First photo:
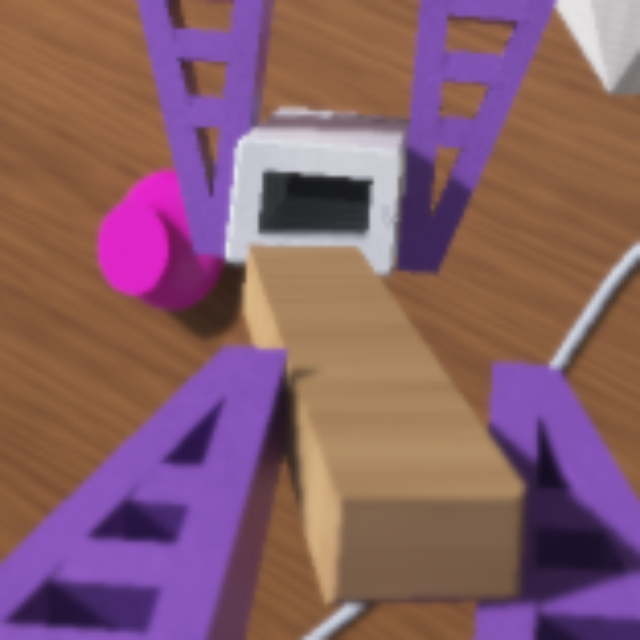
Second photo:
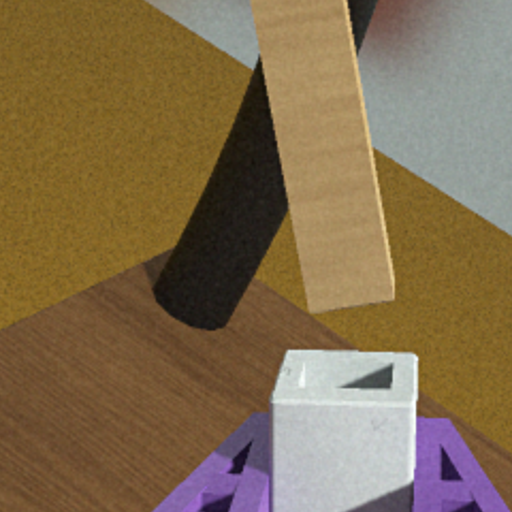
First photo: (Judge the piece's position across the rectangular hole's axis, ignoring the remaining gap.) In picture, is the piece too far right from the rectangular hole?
No
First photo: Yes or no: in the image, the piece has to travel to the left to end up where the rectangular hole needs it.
No
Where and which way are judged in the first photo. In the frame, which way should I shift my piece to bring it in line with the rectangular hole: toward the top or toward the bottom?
top
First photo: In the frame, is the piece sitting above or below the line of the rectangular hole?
Below
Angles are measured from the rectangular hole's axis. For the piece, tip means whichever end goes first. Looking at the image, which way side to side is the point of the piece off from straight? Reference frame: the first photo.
Left
